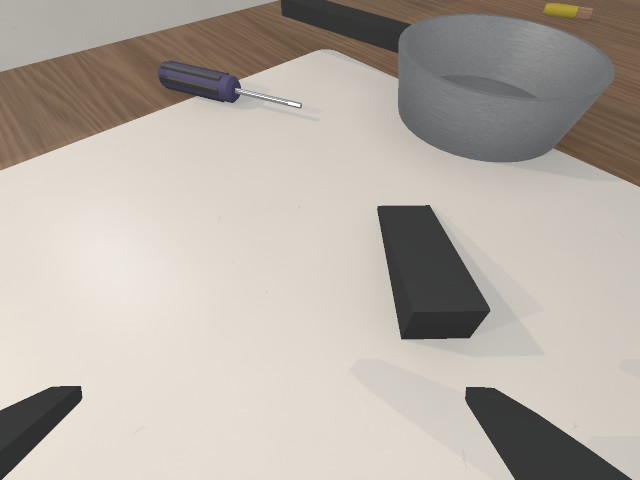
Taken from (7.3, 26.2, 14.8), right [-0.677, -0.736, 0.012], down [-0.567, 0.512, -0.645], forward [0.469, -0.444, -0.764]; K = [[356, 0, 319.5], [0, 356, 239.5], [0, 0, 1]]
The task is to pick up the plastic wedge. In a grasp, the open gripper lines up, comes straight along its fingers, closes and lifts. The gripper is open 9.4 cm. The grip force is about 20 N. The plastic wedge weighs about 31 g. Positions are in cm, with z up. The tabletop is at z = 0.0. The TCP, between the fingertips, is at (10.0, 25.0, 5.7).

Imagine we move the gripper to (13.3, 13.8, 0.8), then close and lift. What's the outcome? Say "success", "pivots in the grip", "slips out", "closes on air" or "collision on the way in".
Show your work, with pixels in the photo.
Open fingertips: (322, 226) and (499, 227)
Their height above the table: 0.8 cm
Way in: clear.
The fingers overlap it by 0.7 cm from their tips.
Width at the pads: 3.0 cm
Once gripped, the pads press on it head-on.
Weight: about 31 g
Center of mass: (425, 272)
The pads can hold that.
Answer: success
